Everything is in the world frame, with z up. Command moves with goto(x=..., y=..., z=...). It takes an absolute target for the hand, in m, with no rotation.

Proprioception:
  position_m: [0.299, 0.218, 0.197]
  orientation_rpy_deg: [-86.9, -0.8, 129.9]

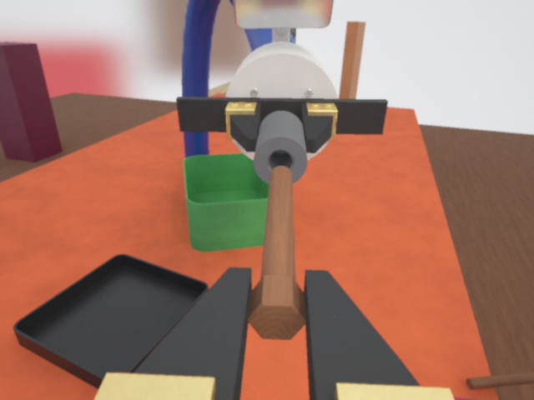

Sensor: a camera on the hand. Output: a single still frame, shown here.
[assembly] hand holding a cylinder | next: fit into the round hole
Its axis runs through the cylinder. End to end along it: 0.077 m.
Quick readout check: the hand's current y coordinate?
0.218 m
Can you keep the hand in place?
goto(x=0.299, y=0.218, z=0.197)
